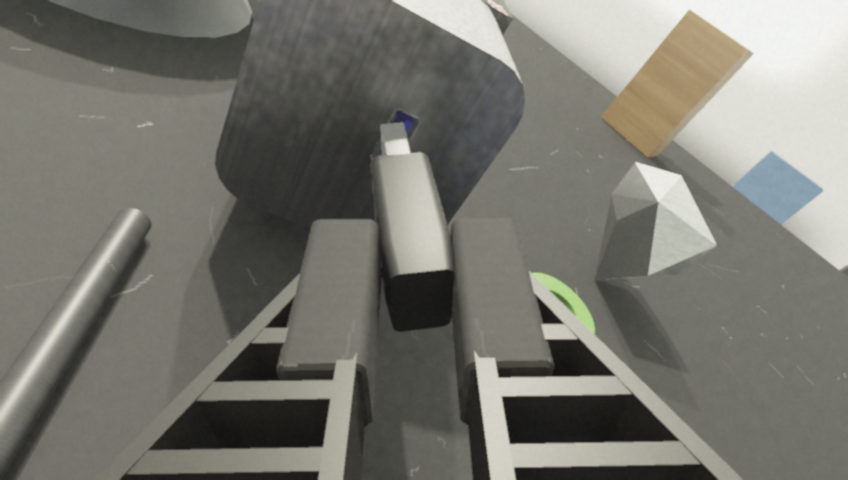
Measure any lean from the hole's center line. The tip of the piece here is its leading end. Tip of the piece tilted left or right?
Left
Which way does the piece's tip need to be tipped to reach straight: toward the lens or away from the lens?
Away from the lens, by 3.1°.
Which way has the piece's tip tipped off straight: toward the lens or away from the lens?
Toward the lens, by 3.1°.
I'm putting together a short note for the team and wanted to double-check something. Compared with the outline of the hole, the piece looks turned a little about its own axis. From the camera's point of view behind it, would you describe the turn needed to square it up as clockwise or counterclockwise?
Clockwise
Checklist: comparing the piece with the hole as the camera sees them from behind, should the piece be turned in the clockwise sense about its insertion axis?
Yes
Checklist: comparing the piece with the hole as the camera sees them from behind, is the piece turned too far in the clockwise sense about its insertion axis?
No
